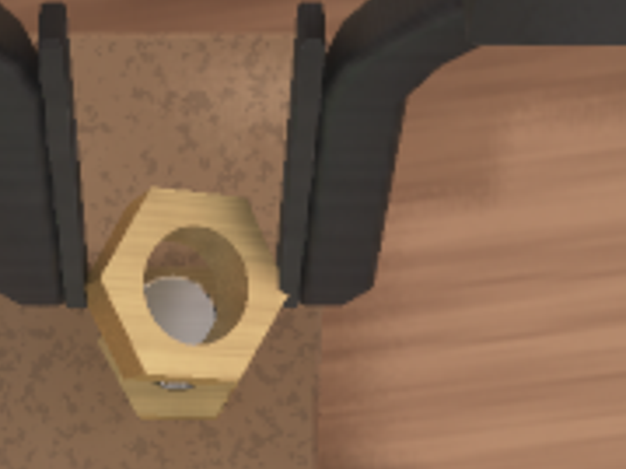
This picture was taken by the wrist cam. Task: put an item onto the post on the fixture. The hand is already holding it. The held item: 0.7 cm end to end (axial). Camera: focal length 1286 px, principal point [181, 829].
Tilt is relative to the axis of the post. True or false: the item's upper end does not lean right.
false
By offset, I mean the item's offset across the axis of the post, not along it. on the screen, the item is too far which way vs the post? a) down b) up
b
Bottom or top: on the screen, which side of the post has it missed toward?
top
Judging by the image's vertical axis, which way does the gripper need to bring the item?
Down
